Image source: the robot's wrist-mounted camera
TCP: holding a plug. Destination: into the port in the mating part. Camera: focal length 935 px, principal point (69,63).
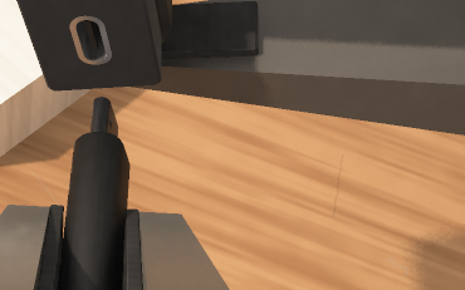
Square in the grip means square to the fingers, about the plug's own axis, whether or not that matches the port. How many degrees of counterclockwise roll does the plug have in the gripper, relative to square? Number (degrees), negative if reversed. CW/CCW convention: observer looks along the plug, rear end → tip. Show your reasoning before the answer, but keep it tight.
Across its tip, its midline runs from (97,114) to (114,113)
Square in the fingers, that would run from (97,112) to (114,114)
So it's rolled about 14° counterclockwise
Final answer: 14
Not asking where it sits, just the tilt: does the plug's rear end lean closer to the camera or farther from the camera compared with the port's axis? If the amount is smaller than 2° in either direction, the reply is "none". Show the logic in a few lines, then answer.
If it were straight, the plug would be seen about 55° from end-on
It's seen about 52° from end-on
Its rear end leans 55 - 52 = 3° closer to the camera, so its tip points farther from the camera
Final answer: Closer
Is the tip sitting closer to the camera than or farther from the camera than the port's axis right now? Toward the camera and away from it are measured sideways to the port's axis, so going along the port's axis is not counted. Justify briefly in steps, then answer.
Tip at (106,113), port at (91,41)
Gap along the axis ≈ 3.8 mm
Pushed straight in, it lands at (107,92)
Its miss has a component of 50.3 px farther from the camera
Scale that way ≈ 4.26 px/mm
Offset = 50.3 / 4.26 = 11.8 mm
Final answer: Farther
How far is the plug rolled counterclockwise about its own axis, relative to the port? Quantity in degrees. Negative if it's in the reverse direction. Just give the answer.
2
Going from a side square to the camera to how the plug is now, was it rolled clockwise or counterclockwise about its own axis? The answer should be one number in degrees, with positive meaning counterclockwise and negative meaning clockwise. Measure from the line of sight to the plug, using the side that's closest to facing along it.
15
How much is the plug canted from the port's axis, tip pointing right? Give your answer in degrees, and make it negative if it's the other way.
2
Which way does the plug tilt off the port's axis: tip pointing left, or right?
Right
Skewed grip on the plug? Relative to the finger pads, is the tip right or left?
Right
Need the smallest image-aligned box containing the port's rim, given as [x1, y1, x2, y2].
[75, 20, 106, 60]
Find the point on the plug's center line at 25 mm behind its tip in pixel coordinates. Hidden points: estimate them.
(92,267)
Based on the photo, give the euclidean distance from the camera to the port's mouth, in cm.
12.9 cm
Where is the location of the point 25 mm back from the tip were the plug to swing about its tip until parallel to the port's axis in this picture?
(97,272)
